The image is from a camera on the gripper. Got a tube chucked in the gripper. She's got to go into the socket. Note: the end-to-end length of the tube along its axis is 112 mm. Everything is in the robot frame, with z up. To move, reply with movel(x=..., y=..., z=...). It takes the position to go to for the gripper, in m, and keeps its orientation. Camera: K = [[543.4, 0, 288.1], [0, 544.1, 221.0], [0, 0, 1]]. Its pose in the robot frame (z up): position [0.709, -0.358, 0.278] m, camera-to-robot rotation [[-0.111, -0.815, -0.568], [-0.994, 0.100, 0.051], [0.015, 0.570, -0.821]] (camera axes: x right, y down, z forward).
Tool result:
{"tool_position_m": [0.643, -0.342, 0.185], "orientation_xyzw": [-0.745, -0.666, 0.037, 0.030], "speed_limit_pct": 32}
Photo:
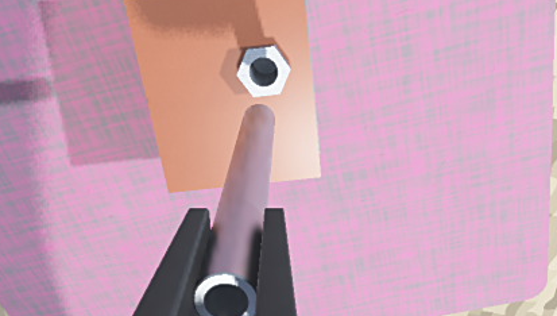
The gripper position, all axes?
[0.643, -0.342, 0.185]

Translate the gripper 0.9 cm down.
movel(x=0.643, y=-0.342, z=0.176)
